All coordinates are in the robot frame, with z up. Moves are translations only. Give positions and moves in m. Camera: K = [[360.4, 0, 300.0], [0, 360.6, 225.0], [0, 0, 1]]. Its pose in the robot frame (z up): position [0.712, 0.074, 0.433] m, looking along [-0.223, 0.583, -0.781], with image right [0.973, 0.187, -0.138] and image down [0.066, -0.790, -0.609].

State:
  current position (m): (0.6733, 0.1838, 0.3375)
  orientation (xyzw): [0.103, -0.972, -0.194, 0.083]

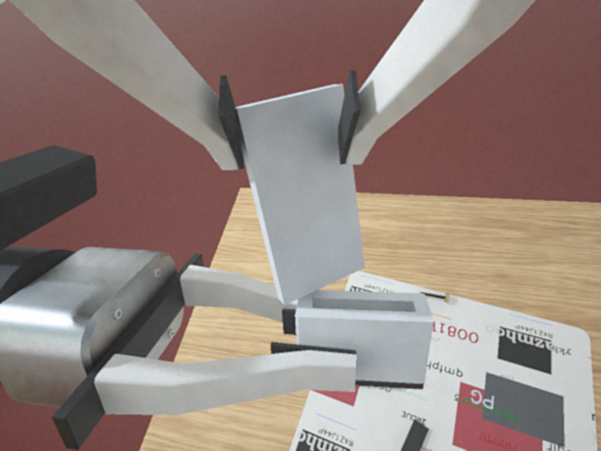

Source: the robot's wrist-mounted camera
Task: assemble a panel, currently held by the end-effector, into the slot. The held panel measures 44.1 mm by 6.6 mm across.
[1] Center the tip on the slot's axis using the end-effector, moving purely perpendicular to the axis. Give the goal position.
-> (0.6923, 0.1759, 0.3416)
